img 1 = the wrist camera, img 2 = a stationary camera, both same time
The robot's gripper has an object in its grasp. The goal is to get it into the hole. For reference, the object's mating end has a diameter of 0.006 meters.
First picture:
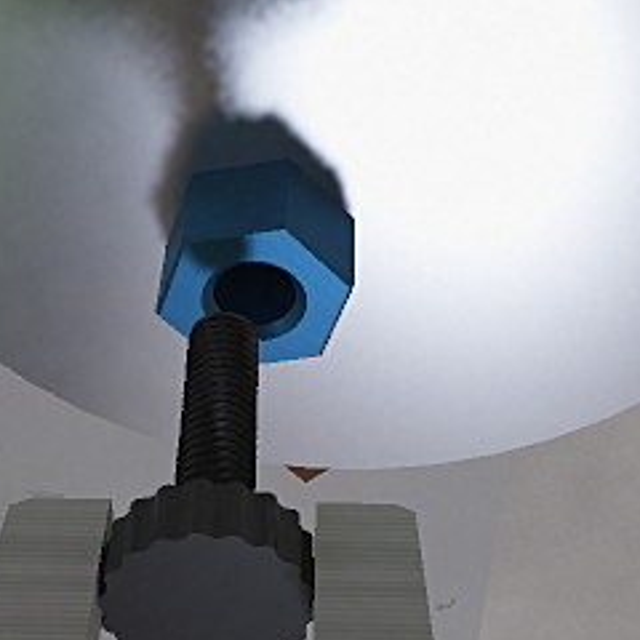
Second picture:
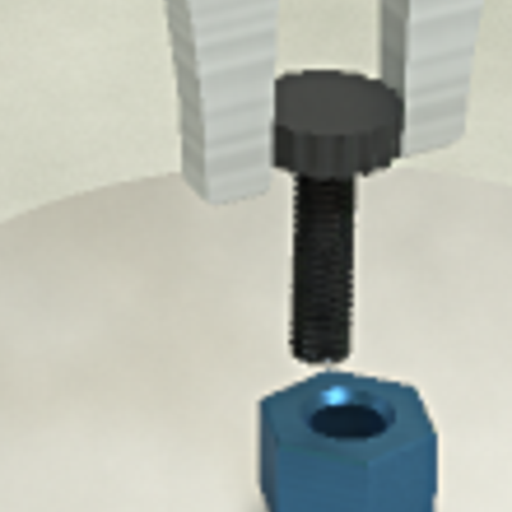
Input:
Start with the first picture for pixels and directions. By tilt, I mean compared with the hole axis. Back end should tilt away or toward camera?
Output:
away
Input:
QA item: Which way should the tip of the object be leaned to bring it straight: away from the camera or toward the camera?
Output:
The tip should be leaned 2° toward the camera.
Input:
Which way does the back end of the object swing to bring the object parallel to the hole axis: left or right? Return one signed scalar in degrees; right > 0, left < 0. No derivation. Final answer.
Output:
-1
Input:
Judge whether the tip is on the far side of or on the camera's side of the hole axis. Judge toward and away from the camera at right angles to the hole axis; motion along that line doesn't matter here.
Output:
Camera's side
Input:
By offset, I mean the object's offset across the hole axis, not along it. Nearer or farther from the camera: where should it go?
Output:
farther
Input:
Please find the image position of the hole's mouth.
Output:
[254, 301]
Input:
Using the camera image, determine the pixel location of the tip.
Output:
[224, 337]
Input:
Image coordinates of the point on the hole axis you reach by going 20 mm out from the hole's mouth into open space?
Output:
[239, 482]
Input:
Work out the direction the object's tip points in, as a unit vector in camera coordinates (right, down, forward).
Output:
[-0.02, -0.50, 0.87]
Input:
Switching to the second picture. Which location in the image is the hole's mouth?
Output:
[347, 414]
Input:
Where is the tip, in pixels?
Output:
[320, 352]
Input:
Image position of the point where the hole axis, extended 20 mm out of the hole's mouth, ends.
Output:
[351, 231]
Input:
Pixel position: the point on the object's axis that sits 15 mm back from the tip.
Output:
[324, 211]
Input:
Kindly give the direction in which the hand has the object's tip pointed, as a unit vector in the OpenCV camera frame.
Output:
[0.02, 0.94, 0.35]
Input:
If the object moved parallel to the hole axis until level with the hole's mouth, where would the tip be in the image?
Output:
[319, 410]
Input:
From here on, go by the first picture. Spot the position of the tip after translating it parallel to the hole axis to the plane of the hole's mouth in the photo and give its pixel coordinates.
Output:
[229, 285]
